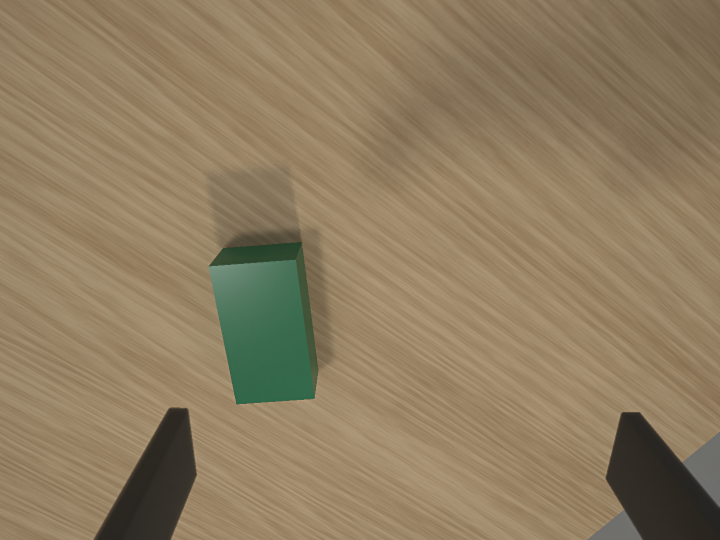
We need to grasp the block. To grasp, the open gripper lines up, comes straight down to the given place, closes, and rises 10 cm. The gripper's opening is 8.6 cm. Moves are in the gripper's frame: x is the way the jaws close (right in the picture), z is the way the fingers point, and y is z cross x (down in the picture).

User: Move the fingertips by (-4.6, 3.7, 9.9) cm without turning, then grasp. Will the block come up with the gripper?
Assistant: Yes
